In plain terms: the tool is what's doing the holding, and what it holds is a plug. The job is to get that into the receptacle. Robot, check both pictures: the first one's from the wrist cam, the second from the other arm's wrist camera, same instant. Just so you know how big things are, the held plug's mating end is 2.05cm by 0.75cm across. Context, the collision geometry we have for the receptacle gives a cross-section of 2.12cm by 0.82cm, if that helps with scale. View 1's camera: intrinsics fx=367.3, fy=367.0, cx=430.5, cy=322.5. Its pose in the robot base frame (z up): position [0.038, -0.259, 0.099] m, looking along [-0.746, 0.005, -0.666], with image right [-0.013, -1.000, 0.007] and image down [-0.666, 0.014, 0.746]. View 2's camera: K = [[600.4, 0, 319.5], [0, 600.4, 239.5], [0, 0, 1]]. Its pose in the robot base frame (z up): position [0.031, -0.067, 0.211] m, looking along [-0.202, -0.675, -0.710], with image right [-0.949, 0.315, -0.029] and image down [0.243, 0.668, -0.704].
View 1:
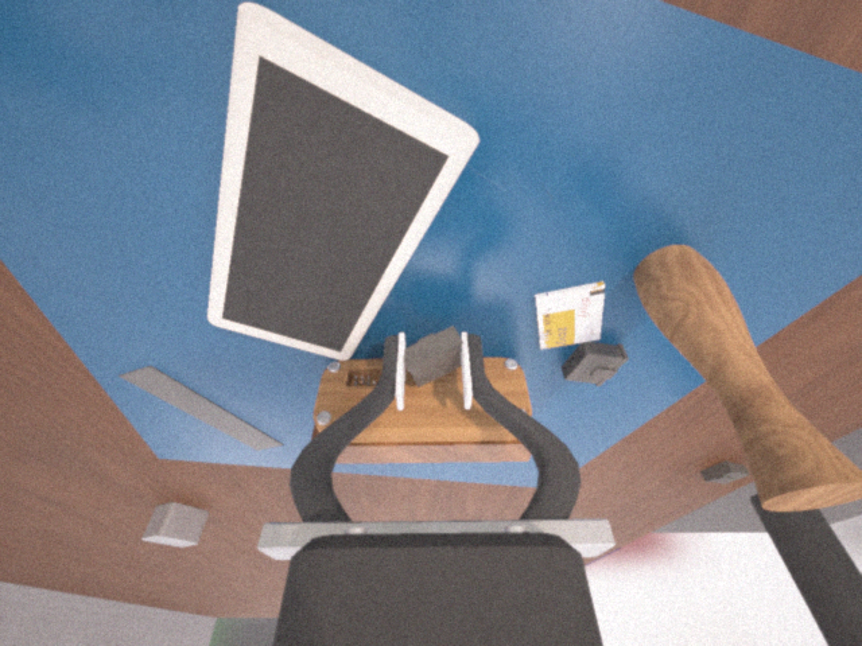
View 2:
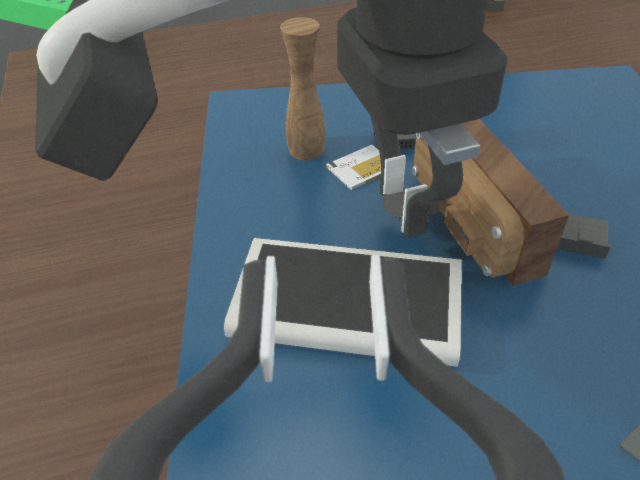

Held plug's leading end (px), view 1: (437, 369)
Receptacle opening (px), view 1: (373, 377)
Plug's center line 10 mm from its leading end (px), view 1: (434, 357)
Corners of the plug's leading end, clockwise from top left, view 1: (410, 372), (456, 350), (464, 365), (418, 388)
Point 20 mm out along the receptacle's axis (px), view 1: (366, 346)
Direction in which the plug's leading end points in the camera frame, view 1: [0.14, 0.53, 0.84]
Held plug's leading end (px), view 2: (426, 200)
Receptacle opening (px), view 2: (457, 230)
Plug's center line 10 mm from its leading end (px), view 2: (409, 204)
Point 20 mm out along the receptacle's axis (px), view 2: (416, 241)
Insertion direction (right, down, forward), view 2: [0.95, -0.24, 0.20]
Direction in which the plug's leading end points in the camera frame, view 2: [0.89, -0.21, 0.40]
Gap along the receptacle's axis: 2.7 mm
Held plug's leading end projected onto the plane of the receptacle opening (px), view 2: (432, 199)
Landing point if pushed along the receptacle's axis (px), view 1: (437, 372)
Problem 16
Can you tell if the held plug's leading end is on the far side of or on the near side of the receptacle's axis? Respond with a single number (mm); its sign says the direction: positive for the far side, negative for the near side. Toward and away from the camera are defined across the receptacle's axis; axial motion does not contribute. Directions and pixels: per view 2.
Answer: 18.7
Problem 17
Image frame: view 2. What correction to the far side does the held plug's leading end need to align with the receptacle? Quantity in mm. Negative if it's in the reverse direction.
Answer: -18.7
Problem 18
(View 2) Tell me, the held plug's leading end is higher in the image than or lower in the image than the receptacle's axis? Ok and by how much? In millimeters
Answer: 17.5 mm higher
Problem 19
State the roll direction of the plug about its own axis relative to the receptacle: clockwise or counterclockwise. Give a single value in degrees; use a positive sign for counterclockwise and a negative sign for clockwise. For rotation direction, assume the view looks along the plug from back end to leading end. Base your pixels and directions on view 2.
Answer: 24
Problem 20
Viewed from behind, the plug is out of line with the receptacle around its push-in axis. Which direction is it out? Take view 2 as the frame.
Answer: Counterclockwise
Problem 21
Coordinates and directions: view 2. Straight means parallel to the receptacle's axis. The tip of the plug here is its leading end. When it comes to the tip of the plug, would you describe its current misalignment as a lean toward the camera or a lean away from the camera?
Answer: Away
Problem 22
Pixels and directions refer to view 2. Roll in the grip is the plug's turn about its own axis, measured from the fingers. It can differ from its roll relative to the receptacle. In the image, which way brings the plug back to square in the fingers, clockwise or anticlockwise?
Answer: clockwise
